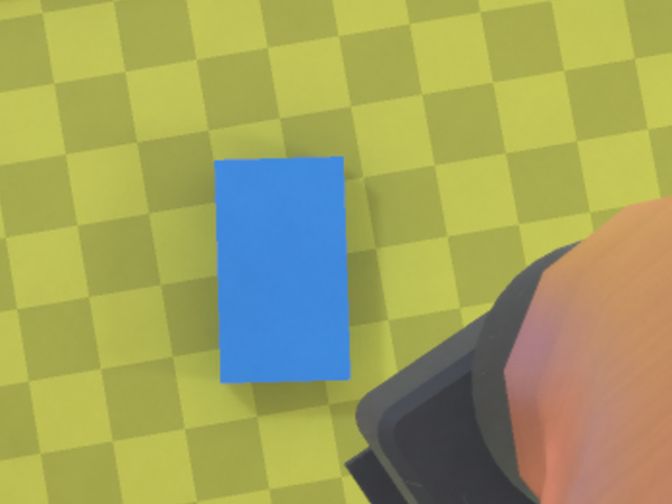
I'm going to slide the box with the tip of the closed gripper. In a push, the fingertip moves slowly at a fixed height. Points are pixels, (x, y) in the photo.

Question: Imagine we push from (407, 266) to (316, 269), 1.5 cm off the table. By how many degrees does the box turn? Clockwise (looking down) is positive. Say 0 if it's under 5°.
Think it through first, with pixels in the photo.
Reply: In the photo, it goes mostly left.
The center of mass is at (281, 270).
The push's line passes through the center of mass.
Pushing left, through the center of mass, slides it with almost no turn.
Answer: 0
